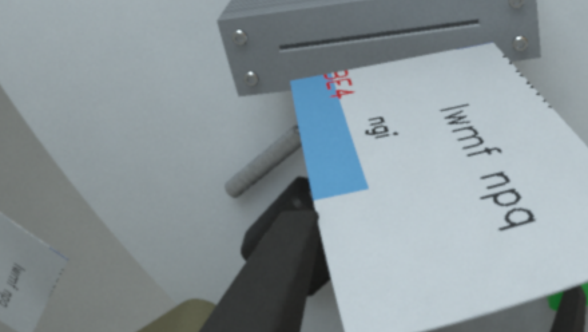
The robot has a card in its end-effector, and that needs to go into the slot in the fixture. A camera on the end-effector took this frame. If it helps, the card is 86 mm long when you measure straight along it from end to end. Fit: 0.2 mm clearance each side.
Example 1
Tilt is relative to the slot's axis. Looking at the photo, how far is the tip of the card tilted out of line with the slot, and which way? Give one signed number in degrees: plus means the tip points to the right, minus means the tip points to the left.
-14°
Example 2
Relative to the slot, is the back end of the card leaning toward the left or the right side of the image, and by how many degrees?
Toward the right side, 14 degrees
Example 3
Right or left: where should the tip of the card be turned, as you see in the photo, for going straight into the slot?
right
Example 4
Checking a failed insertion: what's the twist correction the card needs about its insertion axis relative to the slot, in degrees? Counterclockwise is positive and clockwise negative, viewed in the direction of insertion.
3°
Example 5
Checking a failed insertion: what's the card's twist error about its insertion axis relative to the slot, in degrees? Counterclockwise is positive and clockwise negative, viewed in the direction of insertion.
-3°
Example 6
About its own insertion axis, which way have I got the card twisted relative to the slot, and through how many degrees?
Clockwise, through 3 degrees.
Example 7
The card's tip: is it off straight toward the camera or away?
Away, by 3°.
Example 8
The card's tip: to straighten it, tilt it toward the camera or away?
Toward, by 3°.
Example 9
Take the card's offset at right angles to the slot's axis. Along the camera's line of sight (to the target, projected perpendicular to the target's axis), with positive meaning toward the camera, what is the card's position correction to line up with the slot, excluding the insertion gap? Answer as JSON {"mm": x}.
{"mm": 3}
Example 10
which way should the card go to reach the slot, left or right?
left
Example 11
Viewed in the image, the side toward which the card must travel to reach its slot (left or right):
Left
